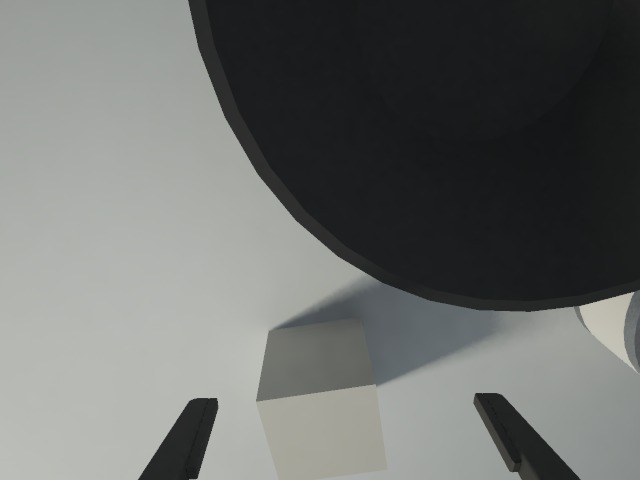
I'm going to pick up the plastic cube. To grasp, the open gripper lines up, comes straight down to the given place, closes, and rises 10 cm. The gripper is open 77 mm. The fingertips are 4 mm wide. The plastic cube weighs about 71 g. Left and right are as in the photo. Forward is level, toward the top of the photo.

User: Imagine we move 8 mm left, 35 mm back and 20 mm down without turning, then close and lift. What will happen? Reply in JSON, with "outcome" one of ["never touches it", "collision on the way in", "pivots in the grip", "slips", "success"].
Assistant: {"outcome": "success"}

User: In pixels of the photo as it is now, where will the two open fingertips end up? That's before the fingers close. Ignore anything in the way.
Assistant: (218, 433) and (417, 429)

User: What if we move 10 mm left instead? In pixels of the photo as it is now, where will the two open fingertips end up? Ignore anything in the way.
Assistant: (185, 402) and (441, 397)

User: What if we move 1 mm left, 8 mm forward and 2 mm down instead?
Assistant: (214, 375) and (470, 371)
